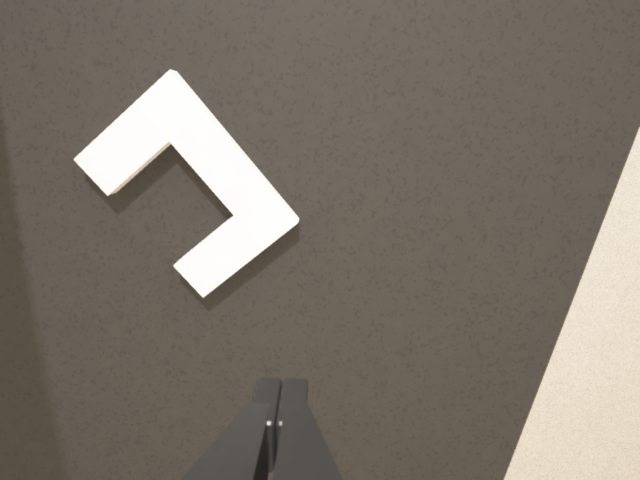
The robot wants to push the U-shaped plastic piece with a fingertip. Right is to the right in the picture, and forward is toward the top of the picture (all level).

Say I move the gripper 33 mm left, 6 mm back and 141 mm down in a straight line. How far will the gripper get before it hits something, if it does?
All the way
